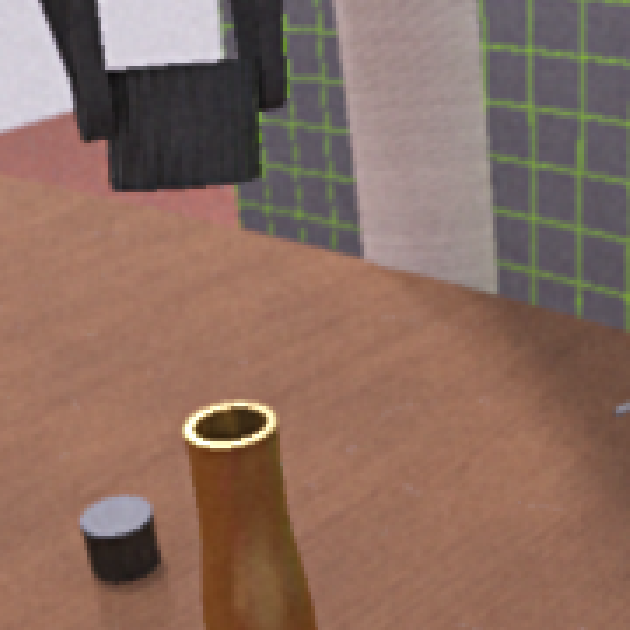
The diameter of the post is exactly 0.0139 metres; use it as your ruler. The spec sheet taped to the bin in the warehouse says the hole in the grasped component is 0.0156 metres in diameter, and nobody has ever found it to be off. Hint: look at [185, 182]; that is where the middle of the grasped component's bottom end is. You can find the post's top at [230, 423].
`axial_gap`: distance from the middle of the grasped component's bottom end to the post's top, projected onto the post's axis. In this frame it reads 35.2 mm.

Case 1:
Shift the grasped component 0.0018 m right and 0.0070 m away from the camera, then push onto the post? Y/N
No. That move goes the wrong way. Swing the grasped component's tail end 3° left and 10° toward the camera, pivoting on its lower end. Shift the grasped component 0.0018 m right and 0.0070 m toward the camera. Then push it straight on.
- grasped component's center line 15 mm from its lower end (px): [180, 76]
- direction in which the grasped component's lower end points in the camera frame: [0.02, 0.92, 0.38]
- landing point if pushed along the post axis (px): [215, 404]
